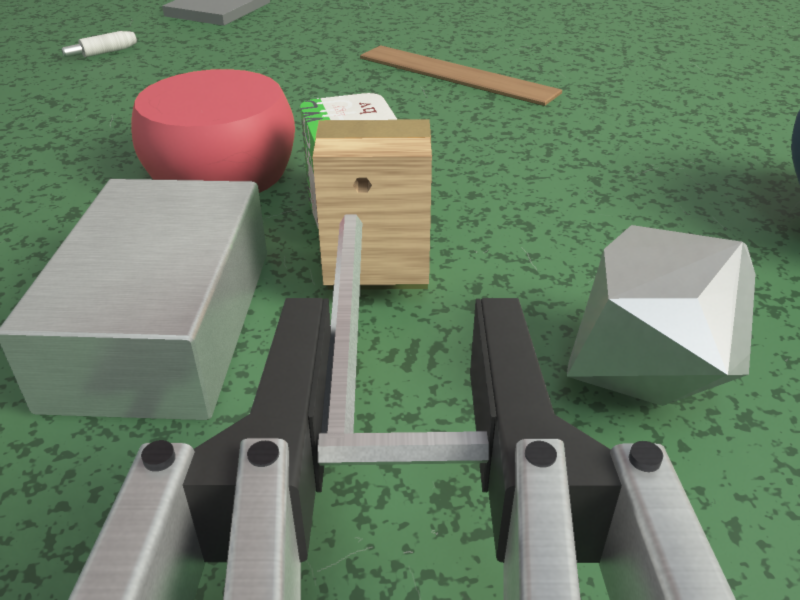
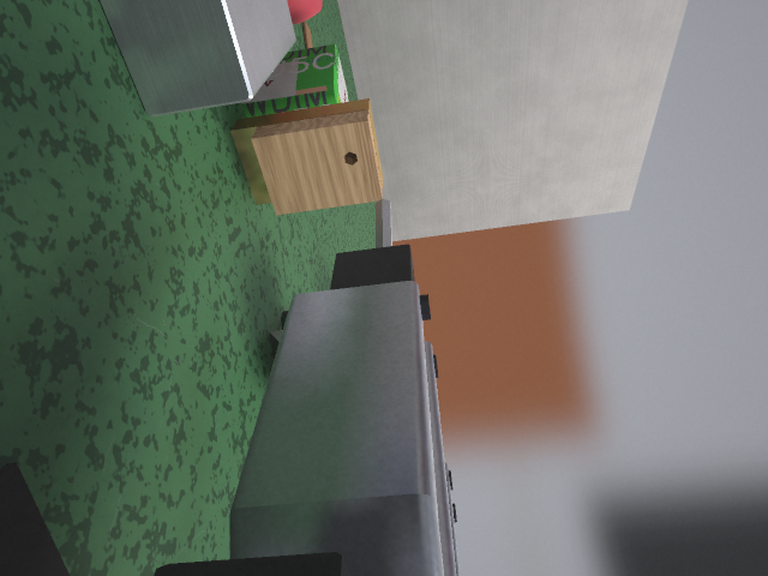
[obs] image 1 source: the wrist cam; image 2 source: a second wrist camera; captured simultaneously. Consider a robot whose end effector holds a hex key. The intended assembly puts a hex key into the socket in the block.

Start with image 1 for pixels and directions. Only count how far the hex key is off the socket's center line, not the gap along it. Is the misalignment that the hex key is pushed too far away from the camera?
No
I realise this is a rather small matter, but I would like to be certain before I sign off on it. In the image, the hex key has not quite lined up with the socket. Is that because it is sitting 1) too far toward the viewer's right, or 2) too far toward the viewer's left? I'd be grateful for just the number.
2
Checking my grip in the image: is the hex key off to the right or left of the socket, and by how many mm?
Left, 2 mm
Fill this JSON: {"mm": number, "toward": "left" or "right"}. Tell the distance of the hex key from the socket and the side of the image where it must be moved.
{"mm": 2, "toward": "right"}
